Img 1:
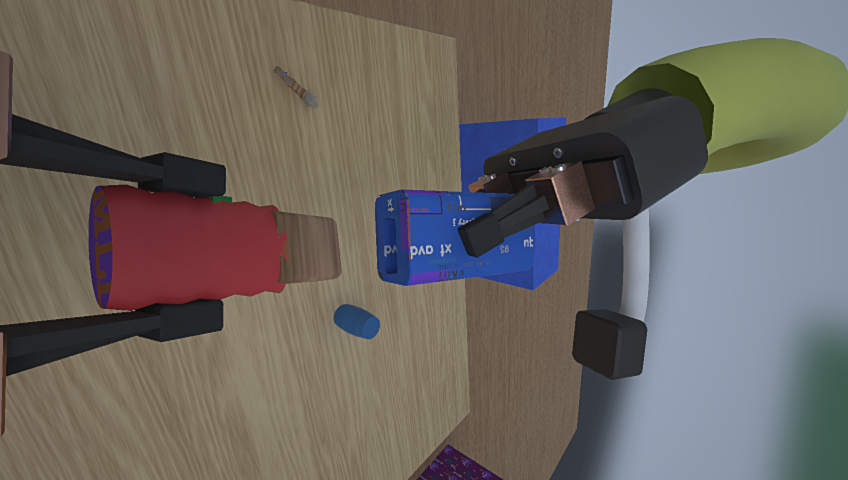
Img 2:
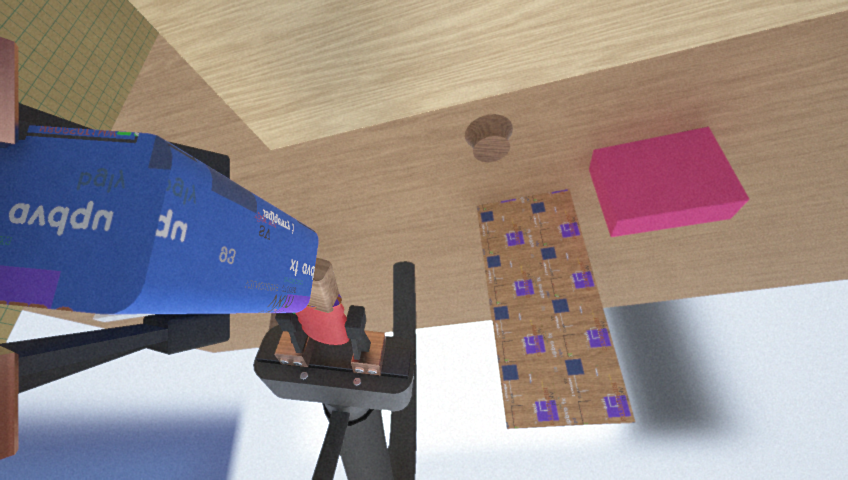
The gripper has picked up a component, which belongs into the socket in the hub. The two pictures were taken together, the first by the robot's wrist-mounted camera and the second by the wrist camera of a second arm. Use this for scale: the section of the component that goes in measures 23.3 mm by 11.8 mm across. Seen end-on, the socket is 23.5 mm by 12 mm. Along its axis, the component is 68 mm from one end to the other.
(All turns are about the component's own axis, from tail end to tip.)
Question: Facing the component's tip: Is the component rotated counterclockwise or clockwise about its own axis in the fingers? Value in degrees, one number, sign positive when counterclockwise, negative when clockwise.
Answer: -9
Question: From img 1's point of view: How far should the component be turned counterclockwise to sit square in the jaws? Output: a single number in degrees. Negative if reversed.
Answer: -9
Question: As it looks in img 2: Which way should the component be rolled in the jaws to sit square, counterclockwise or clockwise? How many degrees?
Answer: counterclockwise, 9°
